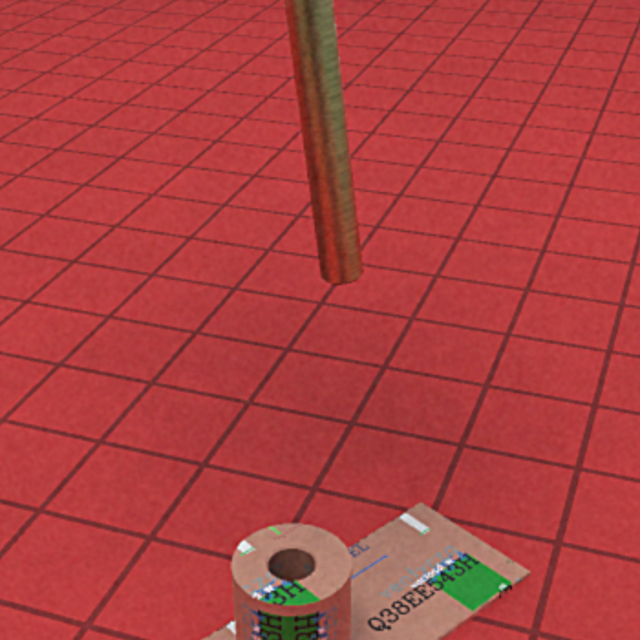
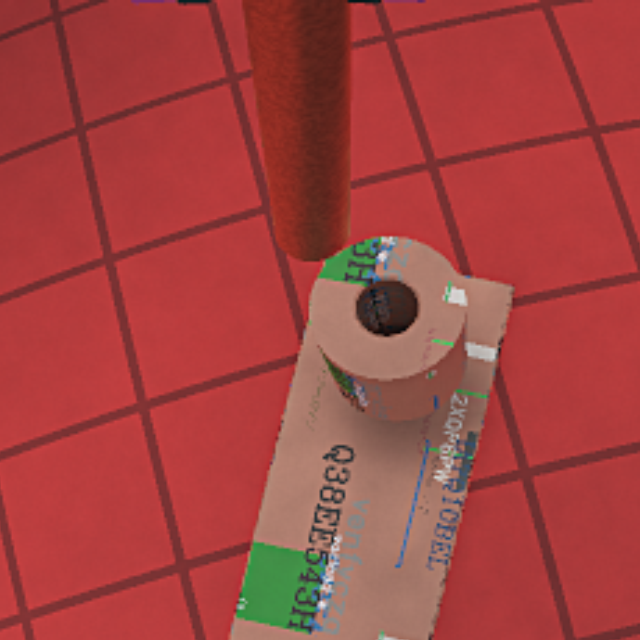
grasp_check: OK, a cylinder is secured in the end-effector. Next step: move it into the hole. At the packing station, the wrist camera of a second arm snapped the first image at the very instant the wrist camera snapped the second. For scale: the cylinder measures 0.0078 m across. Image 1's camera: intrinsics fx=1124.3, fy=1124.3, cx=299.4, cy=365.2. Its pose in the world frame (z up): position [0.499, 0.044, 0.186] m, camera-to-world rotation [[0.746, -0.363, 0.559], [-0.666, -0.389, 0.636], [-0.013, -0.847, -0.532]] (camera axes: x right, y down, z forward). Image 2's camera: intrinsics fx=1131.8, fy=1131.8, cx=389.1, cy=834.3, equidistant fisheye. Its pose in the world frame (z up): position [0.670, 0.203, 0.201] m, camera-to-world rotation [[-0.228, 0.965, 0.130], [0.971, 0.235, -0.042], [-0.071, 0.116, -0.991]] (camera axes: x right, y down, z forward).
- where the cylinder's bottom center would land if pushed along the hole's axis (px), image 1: x=340, y=532
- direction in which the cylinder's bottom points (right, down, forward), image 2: [-0.03, -0.06, 1.00]
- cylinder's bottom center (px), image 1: x=342, y=276
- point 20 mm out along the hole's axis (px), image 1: x=289, y=485
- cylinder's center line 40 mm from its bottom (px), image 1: x=315, y=60
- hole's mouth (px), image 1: x=291, y=562
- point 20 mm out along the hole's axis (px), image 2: x=376, y=259
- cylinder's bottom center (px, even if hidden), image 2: x=312, y=231
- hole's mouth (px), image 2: x=386, y=306
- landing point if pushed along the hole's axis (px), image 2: x=366, y=386
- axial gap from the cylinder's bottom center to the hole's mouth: 61 mm
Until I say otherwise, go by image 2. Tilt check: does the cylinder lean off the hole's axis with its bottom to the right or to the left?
left
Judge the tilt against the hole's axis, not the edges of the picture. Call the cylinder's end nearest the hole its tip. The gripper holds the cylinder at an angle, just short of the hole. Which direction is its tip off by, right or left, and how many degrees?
Left, 7 degrees
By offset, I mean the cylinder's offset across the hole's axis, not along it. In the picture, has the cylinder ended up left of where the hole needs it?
Yes
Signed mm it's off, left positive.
6 mm
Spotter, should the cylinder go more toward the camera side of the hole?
No
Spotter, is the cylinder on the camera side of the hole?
Yes
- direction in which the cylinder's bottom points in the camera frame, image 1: [0.13, 0.85, 0.51]
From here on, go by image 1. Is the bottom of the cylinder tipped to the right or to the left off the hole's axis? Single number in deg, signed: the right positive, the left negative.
+7
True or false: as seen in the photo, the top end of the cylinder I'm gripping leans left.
True
